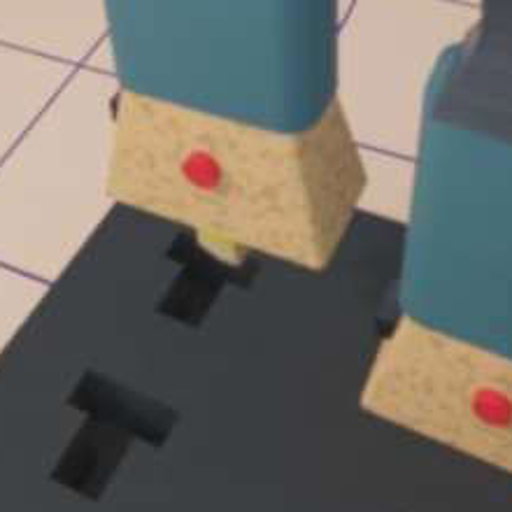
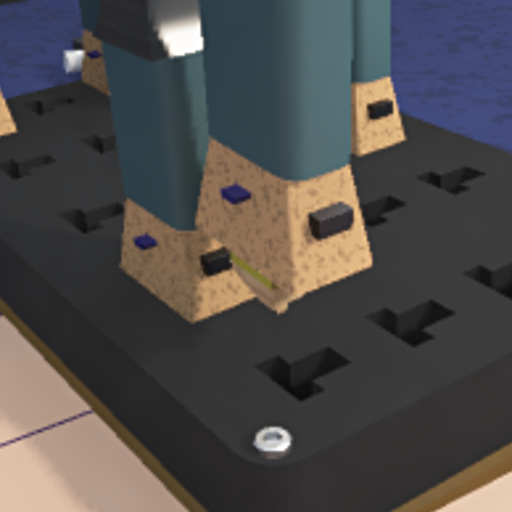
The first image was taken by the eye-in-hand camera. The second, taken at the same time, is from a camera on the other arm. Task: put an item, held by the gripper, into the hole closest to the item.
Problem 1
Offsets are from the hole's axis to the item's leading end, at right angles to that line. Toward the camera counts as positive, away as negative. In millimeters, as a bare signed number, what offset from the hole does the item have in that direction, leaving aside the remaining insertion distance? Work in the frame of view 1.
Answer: 3.2
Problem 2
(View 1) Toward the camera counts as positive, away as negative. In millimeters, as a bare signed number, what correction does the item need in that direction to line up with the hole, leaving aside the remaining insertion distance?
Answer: -3.2
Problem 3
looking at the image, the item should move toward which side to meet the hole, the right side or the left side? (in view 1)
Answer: the left side
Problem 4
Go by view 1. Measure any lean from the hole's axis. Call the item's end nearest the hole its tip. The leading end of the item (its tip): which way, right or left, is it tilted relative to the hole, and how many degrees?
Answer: Right, 2°
